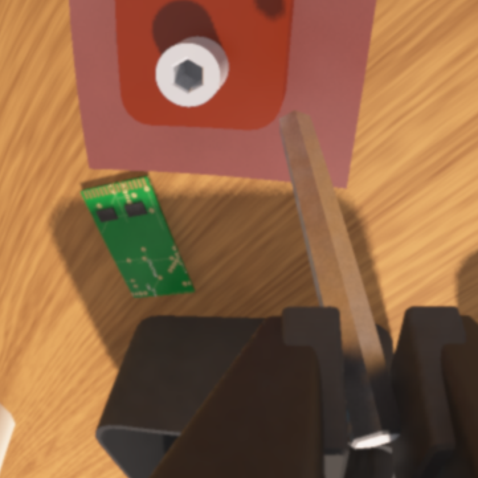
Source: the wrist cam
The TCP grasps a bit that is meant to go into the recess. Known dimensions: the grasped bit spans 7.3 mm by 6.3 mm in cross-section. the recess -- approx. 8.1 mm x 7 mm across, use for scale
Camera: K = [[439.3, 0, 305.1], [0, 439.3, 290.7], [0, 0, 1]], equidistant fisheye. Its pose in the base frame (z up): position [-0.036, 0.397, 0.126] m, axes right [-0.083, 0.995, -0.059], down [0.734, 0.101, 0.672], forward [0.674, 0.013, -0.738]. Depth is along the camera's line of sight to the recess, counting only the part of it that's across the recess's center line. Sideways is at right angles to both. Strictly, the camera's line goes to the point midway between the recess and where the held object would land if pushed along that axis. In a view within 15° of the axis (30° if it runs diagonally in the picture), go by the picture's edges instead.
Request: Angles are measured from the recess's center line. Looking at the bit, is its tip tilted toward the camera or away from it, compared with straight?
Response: toward
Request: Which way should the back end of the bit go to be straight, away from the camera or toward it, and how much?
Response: Toward the camera, 5 degrees.
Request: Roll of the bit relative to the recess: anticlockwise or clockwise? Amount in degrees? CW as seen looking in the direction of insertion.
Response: Anticlockwise, 5 degrees
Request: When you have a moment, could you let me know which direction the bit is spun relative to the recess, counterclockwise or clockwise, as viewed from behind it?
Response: Counterclockwise
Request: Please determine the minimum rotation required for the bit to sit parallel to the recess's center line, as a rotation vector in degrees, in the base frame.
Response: [15, -15, 0]
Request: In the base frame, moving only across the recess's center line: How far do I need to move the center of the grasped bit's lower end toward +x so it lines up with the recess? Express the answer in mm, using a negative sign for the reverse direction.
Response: -6.0
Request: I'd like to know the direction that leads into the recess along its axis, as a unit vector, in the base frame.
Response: [0.00, 0.00, -1.00]
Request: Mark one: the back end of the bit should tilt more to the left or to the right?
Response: left
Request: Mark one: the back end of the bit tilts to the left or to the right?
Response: right
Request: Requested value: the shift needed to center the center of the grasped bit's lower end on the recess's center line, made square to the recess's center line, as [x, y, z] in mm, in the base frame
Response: [-6.0, -26.2, 0.0]
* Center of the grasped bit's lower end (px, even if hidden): (294, 123)
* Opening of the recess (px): (187, 75)
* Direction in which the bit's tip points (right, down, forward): [-0.18, -0.84, 0.52]
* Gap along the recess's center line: 11.8 mm
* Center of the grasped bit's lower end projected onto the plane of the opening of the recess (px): (298, 105)
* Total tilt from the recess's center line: 21 degrees
